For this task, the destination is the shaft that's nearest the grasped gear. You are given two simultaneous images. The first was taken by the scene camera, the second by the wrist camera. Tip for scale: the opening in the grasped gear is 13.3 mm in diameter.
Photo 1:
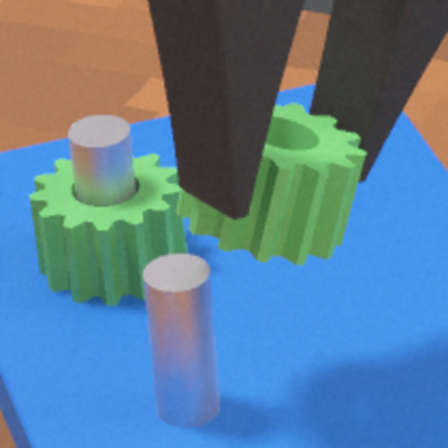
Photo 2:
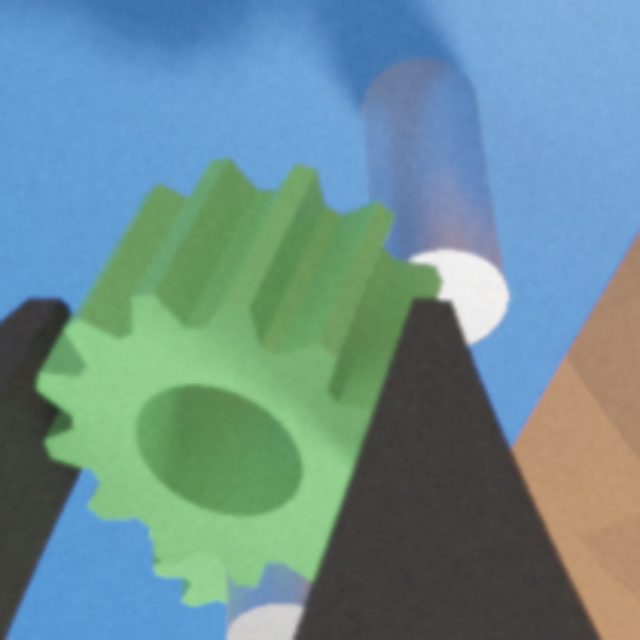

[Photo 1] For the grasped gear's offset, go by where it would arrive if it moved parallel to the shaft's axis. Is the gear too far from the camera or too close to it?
Too far from the camera, by 3.0 mm.
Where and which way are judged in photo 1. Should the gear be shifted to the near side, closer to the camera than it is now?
Yes
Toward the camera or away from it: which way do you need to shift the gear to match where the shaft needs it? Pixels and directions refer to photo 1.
Toward
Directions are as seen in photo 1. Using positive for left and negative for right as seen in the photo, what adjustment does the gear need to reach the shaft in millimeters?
+15.0 mm
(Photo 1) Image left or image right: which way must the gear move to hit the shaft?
Image left
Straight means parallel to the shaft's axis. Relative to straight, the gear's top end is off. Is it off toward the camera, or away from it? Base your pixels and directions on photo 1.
away
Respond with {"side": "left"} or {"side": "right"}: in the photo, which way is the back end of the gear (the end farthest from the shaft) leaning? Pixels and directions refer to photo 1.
{"side": "right"}
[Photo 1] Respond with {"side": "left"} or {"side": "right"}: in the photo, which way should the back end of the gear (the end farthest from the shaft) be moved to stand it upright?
{"side": "left"}
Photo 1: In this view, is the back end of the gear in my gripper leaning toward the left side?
No
